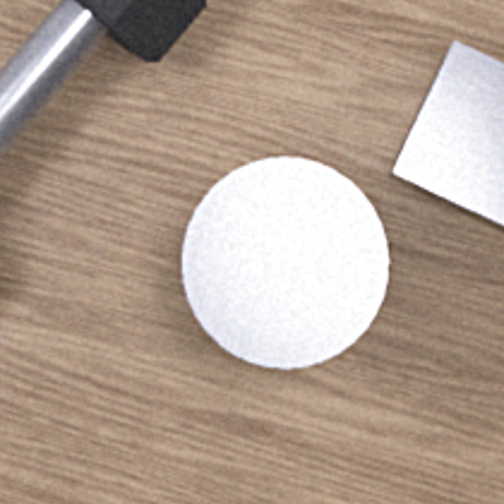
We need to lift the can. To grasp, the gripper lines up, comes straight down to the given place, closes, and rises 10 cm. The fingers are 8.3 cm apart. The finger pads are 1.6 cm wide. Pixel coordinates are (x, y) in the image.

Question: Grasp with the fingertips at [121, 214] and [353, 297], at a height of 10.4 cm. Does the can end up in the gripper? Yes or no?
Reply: No
